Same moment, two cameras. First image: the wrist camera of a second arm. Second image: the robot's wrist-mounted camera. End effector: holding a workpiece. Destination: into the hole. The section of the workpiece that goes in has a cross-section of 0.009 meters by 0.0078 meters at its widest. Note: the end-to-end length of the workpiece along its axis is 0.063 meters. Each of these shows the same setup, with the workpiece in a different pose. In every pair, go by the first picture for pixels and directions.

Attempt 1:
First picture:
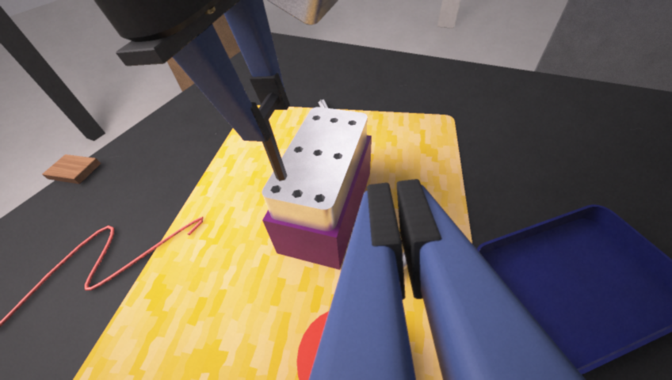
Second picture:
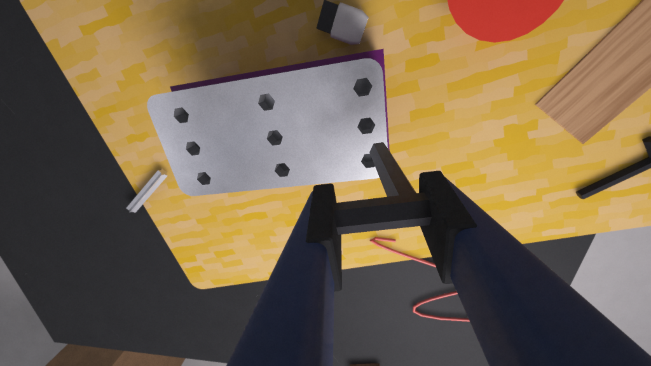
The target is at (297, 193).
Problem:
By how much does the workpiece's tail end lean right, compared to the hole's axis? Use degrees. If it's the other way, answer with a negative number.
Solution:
-2
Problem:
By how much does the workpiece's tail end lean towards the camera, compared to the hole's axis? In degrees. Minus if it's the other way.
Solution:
4
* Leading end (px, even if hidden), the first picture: (281, 177)
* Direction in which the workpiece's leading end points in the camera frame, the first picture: [0.08, 0.59, 0.80]

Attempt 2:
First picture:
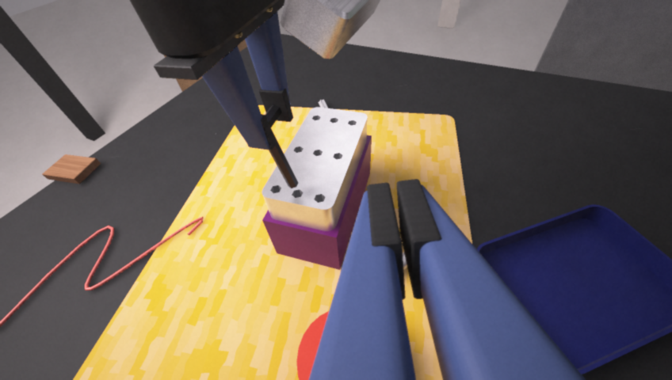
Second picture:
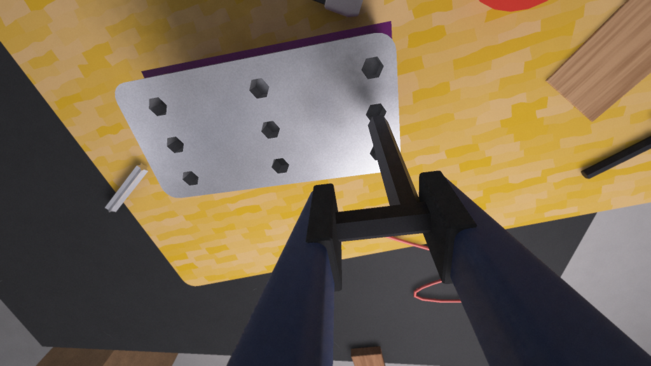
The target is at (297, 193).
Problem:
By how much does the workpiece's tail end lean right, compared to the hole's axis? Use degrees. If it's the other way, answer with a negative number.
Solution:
-10
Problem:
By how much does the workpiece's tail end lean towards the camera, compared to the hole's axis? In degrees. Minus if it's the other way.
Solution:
-5
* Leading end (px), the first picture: (293, 184)
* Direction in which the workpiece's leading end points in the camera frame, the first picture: [0.25, 0.66, 0.71]

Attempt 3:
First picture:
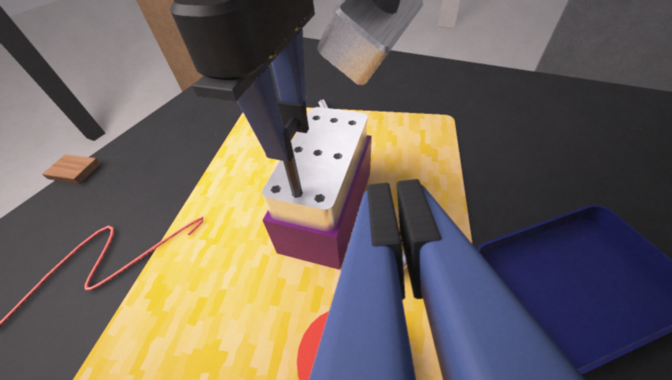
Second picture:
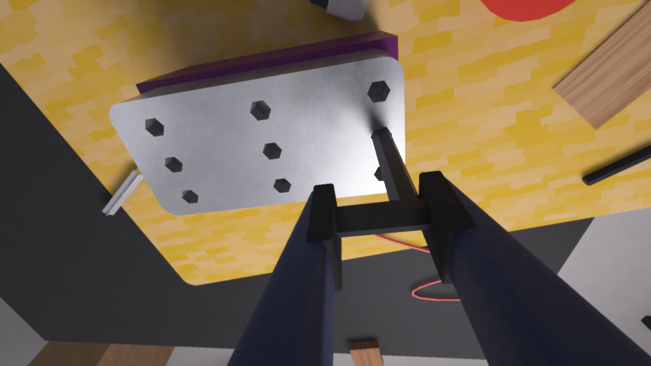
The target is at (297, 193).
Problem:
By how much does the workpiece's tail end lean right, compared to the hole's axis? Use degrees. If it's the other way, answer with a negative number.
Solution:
0
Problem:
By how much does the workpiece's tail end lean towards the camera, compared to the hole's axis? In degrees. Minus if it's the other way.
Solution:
0
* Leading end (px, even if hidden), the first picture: (297, 193)
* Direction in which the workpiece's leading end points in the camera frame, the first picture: [0.06, 0.65, 0.76]
